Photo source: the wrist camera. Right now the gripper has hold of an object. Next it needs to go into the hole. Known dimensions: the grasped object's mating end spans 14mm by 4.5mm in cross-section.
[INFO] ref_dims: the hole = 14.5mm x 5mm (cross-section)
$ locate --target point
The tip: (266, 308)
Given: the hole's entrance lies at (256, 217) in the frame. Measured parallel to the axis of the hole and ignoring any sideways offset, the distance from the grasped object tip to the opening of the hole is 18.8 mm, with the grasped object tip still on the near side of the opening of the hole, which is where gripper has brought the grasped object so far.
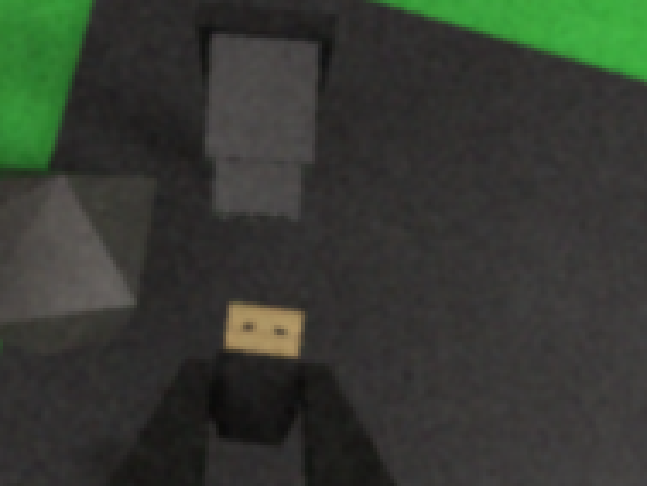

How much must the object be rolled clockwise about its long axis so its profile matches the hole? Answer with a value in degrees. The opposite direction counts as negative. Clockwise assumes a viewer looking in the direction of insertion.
0

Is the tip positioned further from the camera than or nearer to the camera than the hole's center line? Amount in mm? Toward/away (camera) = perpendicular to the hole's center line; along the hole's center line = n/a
Hard to tell from this view: somewhere between 10.0 mm nearer and 4.0 mm further. I'd look again from closer, or from another side.

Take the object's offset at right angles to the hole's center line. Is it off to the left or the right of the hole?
right

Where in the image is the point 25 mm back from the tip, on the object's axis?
(250, 435)

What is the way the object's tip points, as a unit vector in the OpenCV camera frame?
[0.13, -0.99, 0.02]

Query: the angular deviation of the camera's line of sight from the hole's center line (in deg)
78°

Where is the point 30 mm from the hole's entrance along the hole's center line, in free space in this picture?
(248, 365)

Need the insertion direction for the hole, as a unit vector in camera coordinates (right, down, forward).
[0.05, -1.00, 0.02]

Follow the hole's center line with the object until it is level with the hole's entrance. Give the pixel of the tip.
(272, 212)
